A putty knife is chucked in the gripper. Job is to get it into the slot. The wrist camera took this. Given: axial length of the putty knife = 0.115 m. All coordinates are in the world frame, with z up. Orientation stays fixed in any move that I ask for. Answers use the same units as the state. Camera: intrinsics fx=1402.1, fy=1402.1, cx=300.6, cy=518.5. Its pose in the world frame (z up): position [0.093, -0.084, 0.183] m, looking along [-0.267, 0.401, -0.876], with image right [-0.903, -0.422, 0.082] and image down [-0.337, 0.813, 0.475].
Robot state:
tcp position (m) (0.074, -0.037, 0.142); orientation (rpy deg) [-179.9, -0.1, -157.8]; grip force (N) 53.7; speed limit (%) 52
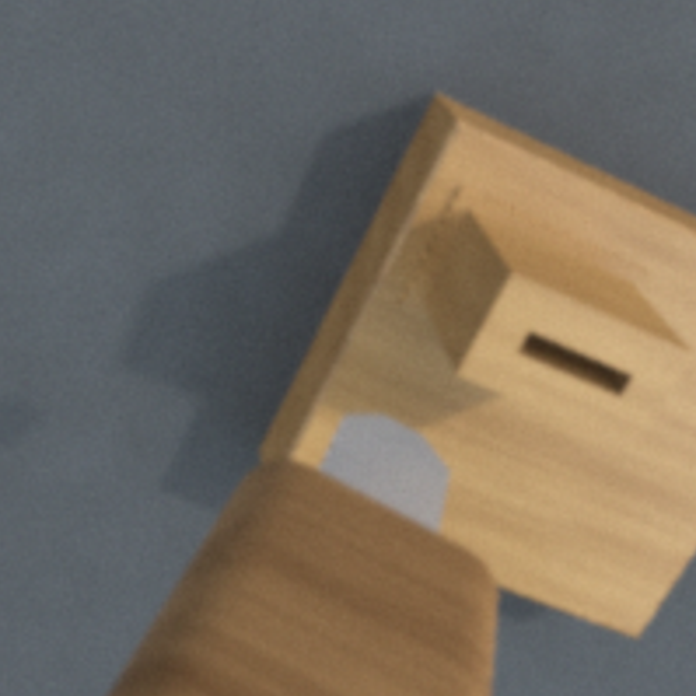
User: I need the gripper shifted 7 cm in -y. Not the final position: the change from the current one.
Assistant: (0.000, -0.070, 0.000)
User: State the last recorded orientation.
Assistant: [-179.9, -0.1, -157.8]
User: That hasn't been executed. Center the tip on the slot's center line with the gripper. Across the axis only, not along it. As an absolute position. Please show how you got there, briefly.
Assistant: Now at (0.074, -0.037, 0.142)
Move by (-0.016, -0.013, 0.000)
x: 0.074 - 0.016 = 0.058
y: -0.037 - 0.013 = -0.050
z: 0.142 + 0.000 = 0.142
Answer: (0.058, -0.050, 0.142)
